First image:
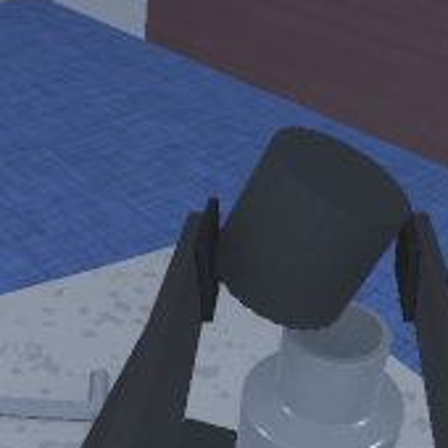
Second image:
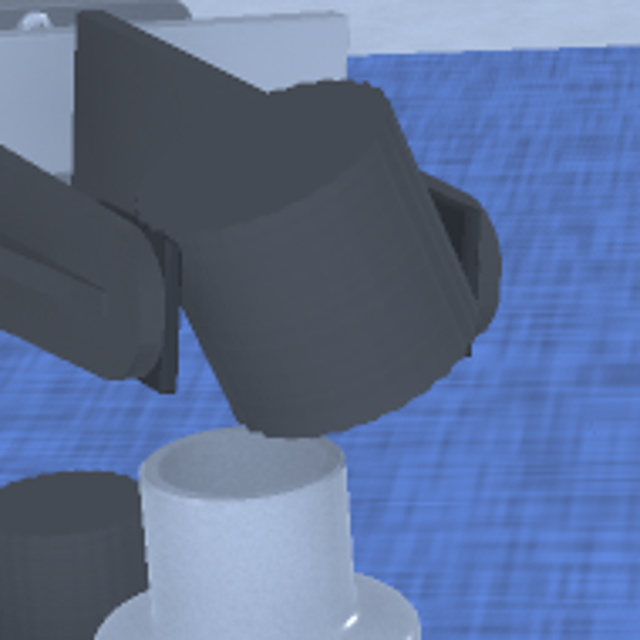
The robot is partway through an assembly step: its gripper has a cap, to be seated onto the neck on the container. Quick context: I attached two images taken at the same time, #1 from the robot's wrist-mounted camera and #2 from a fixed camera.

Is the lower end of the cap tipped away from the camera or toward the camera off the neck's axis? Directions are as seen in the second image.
away
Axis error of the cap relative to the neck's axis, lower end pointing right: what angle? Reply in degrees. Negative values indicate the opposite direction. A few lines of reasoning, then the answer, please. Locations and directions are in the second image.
Lower end at (354, 357)
20 mm back along its center line: (290, 217)
If it were straight, that would be at (343, 194)
The difference has a component of 55.0 px left
At about 8.75 px/mm, that's 55.0 / 8.75 = 6.3 mm
Its rear end leans asin(6.3 / 20) = 18° that way, so its lower end points right
Final answer: 18
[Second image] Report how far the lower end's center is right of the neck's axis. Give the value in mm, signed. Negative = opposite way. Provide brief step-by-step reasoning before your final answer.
Lower end at (354, 357), neck at (241, 461)
Gap along the axis ≈ 10.1 mm
Pushed straight on, it lands at (360, 438)
Its miss has a component of 120.0 px right
Scale that way ≈ 8.52 px/mm
Offset = 120.0 / 8.52 = 14.1 mm
Final answer: 14.1
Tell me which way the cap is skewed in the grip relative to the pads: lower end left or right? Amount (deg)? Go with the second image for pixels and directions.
right, 28 degrees
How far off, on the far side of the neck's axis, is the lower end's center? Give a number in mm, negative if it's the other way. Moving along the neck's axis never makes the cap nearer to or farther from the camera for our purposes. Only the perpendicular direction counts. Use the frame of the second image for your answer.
4.7
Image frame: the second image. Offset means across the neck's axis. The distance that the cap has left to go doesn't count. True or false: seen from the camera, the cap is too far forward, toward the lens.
False
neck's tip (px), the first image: (338, 328)
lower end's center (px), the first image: (277, 277)
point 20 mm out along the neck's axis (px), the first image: (353, 253)
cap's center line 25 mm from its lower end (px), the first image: (334, 187)
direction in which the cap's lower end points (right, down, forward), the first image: [-0.47, 0.82, 0.33]
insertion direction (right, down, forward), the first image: [-0.13, 0.92, 0.36]
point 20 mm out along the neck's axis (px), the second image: (228, 300)
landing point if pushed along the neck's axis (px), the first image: (272, 314)
